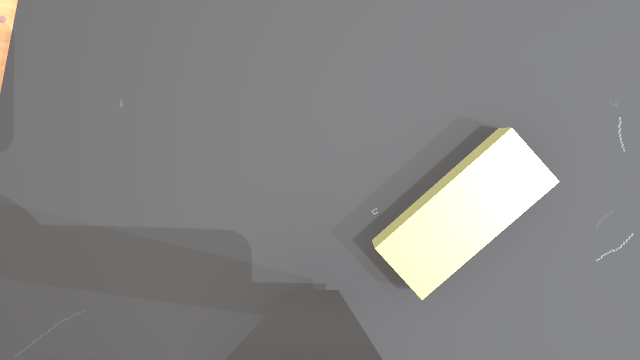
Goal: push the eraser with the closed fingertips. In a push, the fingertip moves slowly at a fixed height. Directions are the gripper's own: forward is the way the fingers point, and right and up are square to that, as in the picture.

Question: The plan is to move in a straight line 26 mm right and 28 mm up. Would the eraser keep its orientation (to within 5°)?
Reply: No
